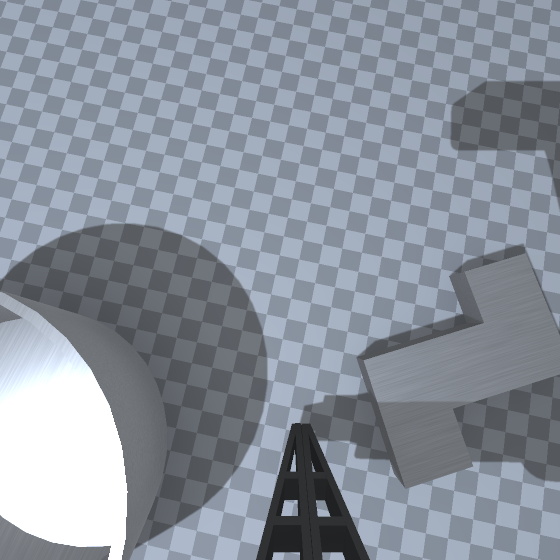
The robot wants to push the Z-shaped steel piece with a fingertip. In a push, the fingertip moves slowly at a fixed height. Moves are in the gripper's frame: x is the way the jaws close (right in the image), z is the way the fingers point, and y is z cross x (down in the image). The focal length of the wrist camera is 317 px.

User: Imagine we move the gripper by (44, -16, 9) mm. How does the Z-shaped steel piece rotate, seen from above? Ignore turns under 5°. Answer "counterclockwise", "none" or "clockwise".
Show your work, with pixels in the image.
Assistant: The push goes from (300, 430) to (399, 388).
In the image, it goes mostly right.
The center of mass is at (460, 363).
The push's line passes through the center of mass.
Pushing right, through the center of mass, slides it with almost no turn.
Answer: none
